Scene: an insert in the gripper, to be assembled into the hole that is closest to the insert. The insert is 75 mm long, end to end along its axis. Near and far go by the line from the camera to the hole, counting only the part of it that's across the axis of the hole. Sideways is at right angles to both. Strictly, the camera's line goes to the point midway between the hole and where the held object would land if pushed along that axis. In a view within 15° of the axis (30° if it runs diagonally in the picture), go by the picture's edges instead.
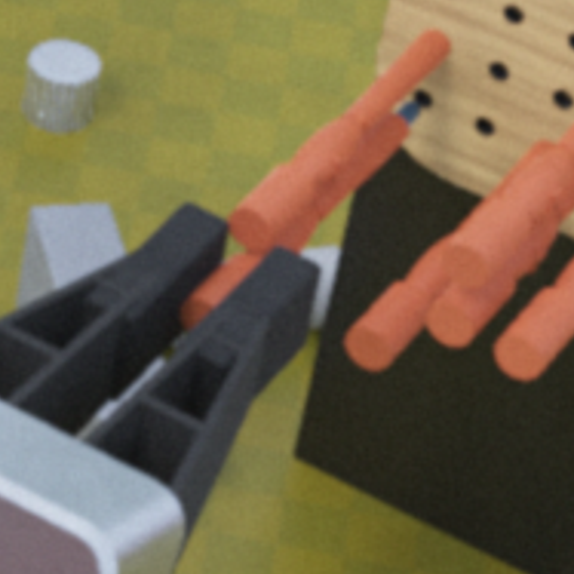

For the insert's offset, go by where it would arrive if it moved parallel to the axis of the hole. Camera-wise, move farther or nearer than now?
Farther
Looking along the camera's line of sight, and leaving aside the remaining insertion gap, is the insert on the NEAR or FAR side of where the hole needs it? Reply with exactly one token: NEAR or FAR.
NEAR
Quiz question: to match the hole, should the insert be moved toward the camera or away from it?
Away from it
